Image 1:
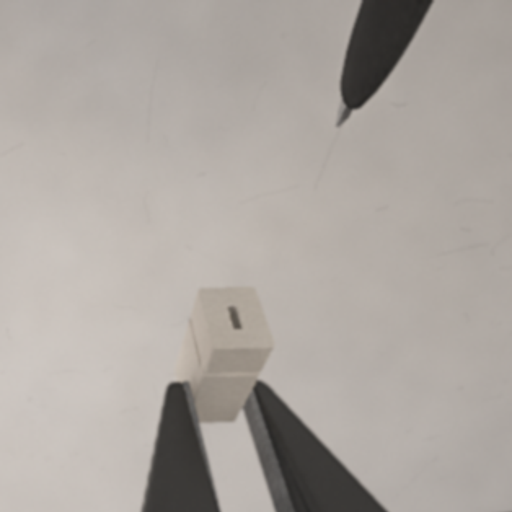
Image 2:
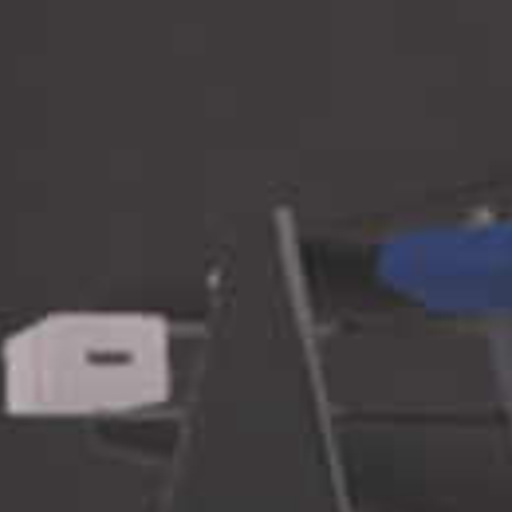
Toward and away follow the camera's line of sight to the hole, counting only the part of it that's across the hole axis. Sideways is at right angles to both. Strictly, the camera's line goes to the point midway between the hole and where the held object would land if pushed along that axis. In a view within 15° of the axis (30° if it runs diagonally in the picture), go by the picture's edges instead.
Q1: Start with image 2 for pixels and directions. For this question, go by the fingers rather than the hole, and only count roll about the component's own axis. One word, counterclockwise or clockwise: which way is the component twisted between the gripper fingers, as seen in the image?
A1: clockwise
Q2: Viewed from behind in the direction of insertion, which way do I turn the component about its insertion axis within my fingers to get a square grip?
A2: Anticlockwise
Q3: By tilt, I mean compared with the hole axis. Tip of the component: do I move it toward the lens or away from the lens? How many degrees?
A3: Away from the lens, 11.9°
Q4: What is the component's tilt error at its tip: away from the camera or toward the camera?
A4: The tip is off by 11.9° toward the camera.
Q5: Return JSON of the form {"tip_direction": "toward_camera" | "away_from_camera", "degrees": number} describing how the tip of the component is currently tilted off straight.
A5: {"tip_direction": "toward_camera", "degrees": 11.9}
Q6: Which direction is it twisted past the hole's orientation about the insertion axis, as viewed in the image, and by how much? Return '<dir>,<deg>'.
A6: clockwise,18.4
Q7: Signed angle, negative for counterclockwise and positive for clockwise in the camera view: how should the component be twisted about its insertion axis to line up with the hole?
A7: -18.4°
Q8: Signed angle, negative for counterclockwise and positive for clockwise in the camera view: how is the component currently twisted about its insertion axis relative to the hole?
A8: 18.4°
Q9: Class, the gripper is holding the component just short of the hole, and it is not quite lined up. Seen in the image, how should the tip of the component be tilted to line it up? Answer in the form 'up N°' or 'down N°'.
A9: down 11.8°
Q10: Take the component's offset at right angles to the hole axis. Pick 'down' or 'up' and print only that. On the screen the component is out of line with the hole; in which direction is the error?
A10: up
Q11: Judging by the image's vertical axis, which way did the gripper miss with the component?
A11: Up
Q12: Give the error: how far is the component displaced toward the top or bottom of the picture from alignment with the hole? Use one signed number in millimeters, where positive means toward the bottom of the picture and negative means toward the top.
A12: -3 mm
